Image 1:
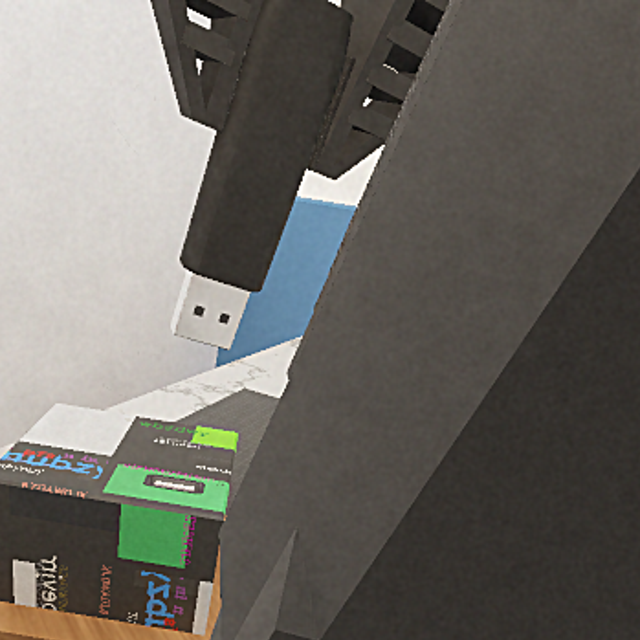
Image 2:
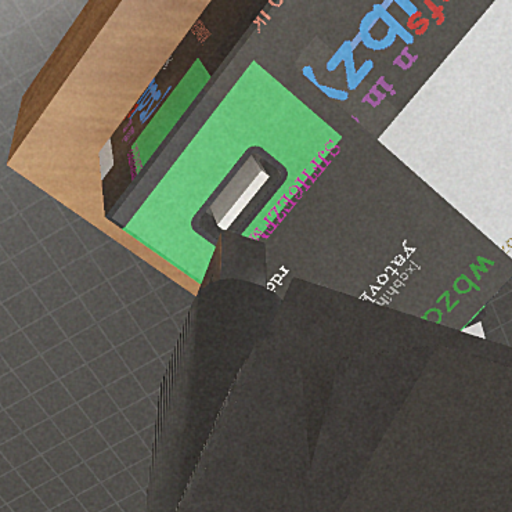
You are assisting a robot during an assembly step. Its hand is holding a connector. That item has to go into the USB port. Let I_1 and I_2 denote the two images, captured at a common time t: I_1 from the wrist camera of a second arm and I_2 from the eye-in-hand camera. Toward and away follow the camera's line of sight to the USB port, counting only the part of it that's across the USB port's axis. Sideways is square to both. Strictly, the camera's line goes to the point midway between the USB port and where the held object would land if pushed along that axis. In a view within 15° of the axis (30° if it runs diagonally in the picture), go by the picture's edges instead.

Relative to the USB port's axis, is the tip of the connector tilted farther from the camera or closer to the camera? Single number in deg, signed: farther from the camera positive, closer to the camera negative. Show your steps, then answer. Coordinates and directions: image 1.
If it were straight, the connector would be seen about 77° from end-on
It's seen about 75° from end-on
Its rear end leans 77 - 75 = 2° closer to the camera, so its tip points farther from the camera
Final answer: +2
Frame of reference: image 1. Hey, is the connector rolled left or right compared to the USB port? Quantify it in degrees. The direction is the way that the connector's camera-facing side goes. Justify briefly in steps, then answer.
Across its tip, its midline runs from (171, 331) to (227, 346)
Matched to the USB port, that would run from (171, 328) to (227, 350)
So it's rolled about 20° right
Final answer: right, 20°
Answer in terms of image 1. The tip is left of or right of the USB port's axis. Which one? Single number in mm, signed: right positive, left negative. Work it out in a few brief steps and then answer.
Tip at (199, 339), USB port at (174, 483)
Gap along the axis ≈ 36.0 mm
Pushed straight in, it lands at (180, 499)
Its miss has a component of 7.7 px right
Scale that way ≈ 4.25 px/mm
Offset = 7.7 / 4.25 = 1.8 mm
Final answer: +1.8
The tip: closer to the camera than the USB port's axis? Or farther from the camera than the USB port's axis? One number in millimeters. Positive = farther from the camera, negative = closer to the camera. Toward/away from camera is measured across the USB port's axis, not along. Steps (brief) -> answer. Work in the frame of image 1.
Image 1: tip at (199, 339), USB port at (174, 483)
Image 2: tip at (223, 285), USB port at (239, 199)
Let g be the gap along the axis, d the offset away from image 1's camera, and s the offset to the right in image 1
s ≈ 1.8 mm
In image 1 it looks 29.1 mm out along the axis: 0.9 g + 0.44 d = 29.1
In image 2 it looks 6.8 mm out along the axis: 0.34 g + 0.82 d + 0.46 s = 6.8
Solving: g = 36.1 mm, d = -7.7 mm
Final answer: -7.7
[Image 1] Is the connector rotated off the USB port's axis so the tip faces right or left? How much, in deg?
left, 12°
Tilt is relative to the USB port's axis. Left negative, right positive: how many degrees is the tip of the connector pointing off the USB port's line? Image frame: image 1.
-12°
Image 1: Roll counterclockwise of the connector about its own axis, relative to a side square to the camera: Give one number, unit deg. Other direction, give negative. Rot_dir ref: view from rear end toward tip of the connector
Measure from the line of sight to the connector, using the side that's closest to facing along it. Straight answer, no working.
+18
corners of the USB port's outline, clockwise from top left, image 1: (150, 475), (201, 483), (199, 492), (146, 484)
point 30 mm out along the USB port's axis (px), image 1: (188, 358)
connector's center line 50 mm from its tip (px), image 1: (303, 27)
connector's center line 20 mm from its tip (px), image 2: (220, 409)
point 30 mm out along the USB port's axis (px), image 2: (282, 283)
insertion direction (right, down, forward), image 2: [-0.16, -0.49, 0.86]
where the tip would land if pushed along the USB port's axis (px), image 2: (185, 181)
